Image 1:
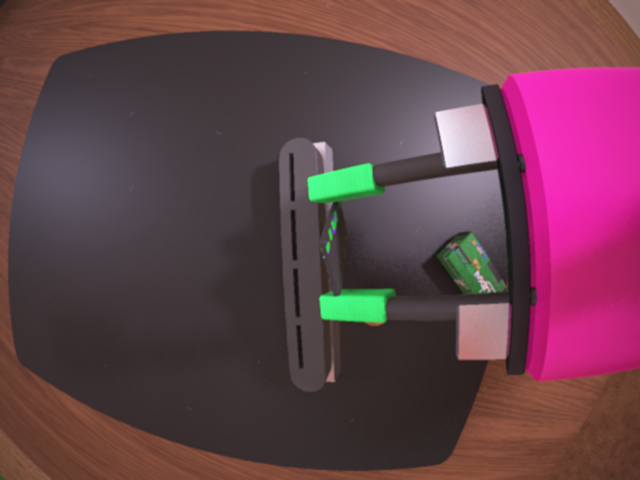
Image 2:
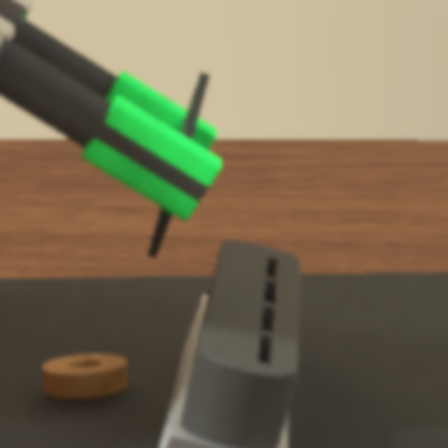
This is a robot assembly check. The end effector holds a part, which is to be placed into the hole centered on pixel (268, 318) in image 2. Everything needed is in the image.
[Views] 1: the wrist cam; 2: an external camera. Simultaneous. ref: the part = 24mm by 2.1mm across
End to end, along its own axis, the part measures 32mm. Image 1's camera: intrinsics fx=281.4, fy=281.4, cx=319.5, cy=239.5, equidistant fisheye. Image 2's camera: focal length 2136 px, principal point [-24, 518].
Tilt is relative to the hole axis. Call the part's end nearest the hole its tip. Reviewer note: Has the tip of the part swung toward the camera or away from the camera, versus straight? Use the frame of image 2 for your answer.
The tip has swung 32.2° toward the camera.
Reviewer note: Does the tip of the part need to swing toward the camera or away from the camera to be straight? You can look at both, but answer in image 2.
The tip needs to swing 32.2° away from the camera.
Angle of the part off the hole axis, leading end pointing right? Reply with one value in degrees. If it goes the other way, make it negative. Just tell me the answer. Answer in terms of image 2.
-0.9
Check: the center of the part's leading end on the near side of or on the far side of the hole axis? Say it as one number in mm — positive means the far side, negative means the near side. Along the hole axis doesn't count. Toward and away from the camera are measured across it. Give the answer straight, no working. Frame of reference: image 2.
-4.2
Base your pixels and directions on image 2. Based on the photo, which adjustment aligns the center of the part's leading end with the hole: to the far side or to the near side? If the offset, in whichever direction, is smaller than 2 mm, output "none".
far side
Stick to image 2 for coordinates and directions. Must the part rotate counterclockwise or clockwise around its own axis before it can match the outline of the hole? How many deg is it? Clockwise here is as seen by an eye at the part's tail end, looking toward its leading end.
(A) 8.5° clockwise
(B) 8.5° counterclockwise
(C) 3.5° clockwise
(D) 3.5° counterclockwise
C
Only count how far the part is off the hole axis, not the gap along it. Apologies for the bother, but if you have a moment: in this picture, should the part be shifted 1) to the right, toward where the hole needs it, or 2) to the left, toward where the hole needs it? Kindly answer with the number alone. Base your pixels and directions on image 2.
1
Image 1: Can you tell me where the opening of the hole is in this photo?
[293, 235]
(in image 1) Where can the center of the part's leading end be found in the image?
[342, 222]
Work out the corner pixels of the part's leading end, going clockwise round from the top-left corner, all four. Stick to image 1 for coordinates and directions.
[334, 197], [339, 196], [349, 246], [345, 246]
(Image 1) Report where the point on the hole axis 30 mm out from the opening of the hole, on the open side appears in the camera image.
[268, 235]
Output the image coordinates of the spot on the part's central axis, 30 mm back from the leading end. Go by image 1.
[331, 268]
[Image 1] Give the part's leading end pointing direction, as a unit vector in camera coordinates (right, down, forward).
[0.19, -0.55, 0.81]
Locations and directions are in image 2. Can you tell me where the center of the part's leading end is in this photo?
[158, 237]
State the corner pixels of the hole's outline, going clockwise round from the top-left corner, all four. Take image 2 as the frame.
[263, 305], [274, 308], [273, 332], [260, 329]
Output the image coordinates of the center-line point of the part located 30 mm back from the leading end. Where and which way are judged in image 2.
[194, 106]
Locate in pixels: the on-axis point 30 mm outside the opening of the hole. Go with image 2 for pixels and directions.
[304, 176]
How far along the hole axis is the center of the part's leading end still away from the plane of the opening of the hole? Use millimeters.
12.1 mm
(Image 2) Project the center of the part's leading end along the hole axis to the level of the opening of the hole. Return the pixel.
[145, 294]
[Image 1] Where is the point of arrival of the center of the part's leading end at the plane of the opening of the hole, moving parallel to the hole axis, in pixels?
[346, 223]
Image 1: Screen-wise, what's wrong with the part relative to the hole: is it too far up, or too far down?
It's too far up on the screen.
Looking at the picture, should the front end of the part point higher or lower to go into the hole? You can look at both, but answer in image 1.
lower
